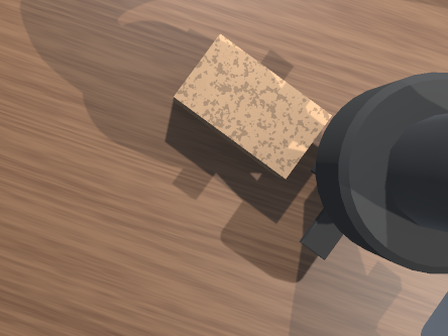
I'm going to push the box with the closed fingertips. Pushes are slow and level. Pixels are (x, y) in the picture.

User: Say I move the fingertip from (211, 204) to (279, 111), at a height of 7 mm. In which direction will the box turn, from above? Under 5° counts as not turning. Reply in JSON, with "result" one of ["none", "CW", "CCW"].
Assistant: {"result": "CCW"}
